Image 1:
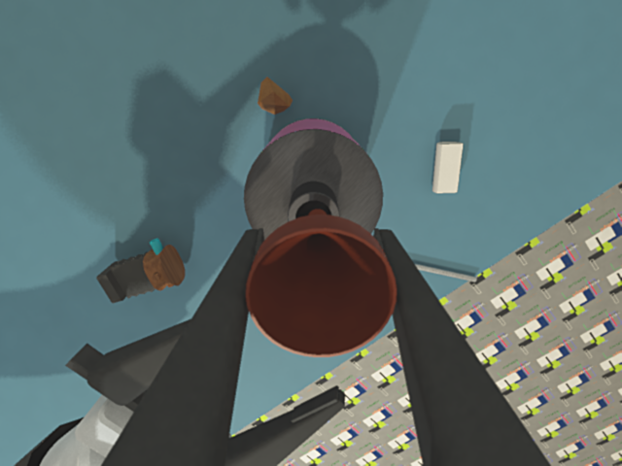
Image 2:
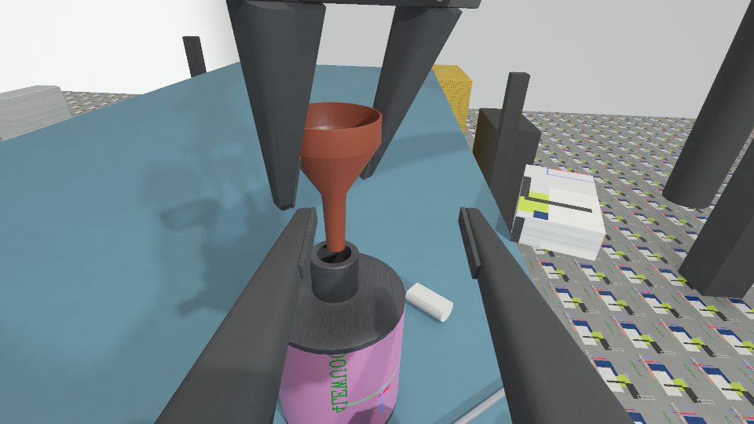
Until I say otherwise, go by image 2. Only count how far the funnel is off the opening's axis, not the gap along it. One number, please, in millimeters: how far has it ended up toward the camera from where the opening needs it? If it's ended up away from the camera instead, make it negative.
-2 mm
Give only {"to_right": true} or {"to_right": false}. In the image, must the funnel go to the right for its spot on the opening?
{"to_right": false}
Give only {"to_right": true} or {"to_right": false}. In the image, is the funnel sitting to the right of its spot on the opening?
{"to_right": true}
